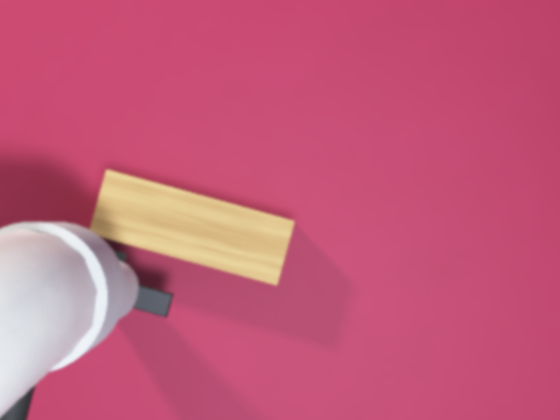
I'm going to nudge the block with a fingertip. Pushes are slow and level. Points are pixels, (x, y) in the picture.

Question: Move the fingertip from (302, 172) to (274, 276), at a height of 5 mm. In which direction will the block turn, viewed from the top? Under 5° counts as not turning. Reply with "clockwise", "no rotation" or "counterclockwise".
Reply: clockwise

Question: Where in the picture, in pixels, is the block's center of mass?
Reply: (193, 227)
